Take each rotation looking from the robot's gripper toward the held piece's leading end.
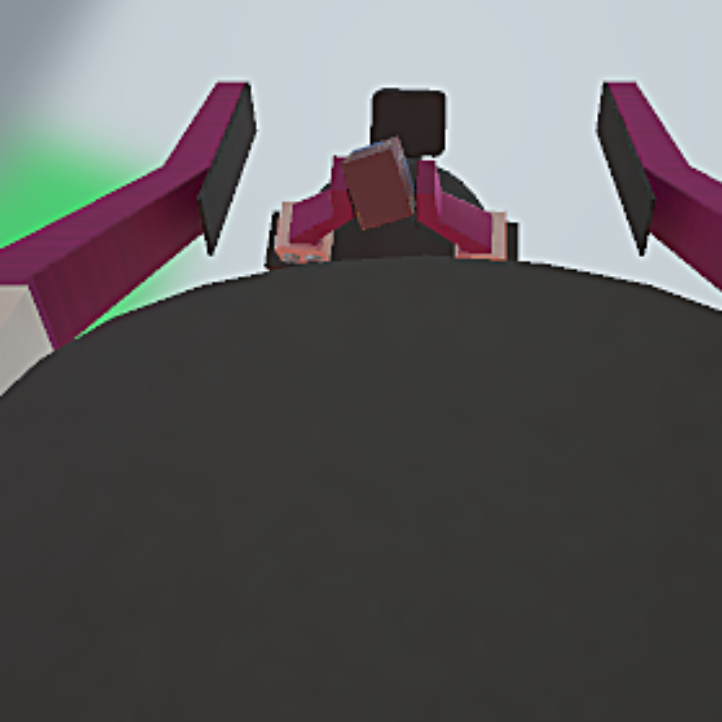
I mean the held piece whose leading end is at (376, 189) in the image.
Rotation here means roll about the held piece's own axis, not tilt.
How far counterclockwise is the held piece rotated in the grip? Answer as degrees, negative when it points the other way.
-20.0
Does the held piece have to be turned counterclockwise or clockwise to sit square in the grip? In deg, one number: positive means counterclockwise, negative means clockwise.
20.0
